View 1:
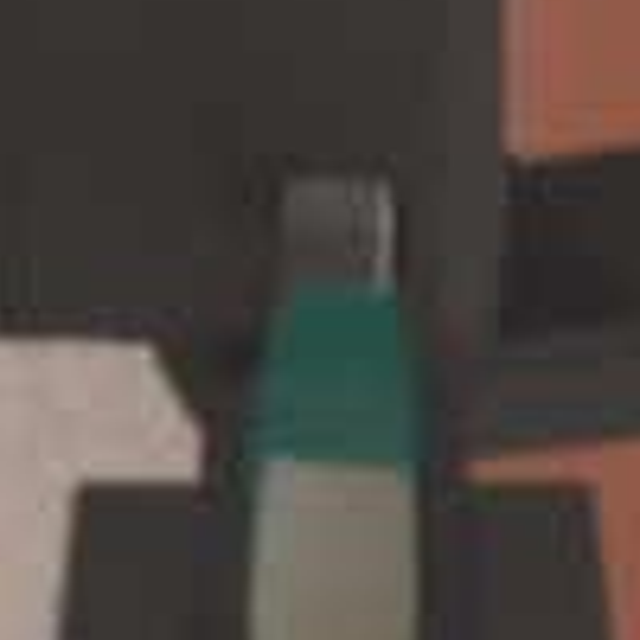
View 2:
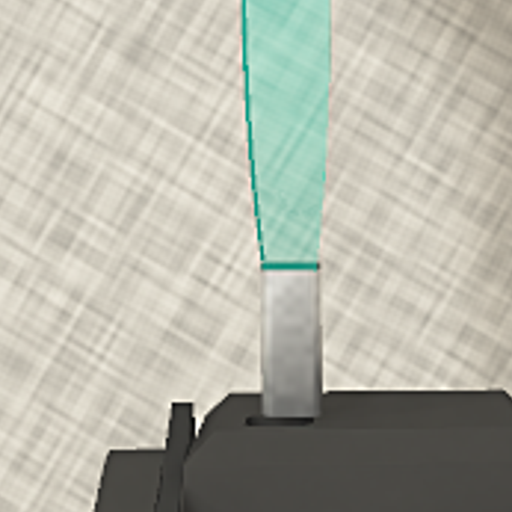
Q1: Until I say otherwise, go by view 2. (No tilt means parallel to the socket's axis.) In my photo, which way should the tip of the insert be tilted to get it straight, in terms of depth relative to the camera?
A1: Toward the camera
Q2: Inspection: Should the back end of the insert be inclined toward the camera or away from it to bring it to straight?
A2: The back end should be inclined 4° away from the camera.
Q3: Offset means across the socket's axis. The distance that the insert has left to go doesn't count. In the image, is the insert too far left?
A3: No
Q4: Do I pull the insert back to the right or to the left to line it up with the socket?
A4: left
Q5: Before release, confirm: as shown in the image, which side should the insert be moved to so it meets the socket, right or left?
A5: Left
